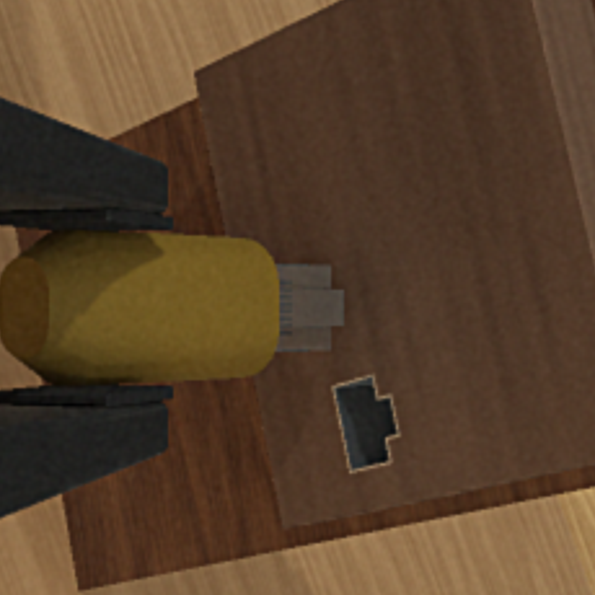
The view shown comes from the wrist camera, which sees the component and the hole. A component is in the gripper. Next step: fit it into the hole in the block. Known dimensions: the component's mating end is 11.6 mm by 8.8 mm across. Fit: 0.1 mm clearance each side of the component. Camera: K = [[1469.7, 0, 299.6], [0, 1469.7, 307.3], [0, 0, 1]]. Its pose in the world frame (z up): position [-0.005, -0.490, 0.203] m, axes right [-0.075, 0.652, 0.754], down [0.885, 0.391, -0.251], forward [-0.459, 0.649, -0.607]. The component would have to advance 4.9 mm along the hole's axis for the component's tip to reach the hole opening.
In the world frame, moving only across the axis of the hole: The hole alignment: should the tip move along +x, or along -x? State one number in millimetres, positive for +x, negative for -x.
15.3
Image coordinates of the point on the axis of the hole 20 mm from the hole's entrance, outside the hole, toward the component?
(268, 433)
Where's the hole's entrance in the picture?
(361, 423)
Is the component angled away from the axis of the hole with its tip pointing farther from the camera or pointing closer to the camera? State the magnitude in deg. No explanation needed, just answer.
0 degrees
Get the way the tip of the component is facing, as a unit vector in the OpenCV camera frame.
[0.63, 0.00, 0.77]
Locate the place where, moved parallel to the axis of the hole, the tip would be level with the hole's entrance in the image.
(334, 307)
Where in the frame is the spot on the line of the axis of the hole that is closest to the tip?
(340, 426)
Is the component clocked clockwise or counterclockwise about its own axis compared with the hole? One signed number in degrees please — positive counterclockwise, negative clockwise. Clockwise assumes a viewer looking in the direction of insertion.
-15
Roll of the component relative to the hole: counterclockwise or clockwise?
Clockwise
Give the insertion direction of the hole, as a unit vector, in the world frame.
[-0.41, 0.91, 0.00]
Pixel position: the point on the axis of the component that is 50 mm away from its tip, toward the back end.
(33, 307)
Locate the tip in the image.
(313, 307)
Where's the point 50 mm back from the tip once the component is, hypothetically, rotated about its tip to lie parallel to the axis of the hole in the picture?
(35, 308)
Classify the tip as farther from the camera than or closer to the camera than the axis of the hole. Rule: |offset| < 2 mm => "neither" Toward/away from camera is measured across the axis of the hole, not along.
Farther
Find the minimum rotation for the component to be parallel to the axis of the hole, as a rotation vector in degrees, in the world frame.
[0, 0, 0]
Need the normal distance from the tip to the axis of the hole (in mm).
16.8 mm
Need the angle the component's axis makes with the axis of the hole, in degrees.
0 degrees
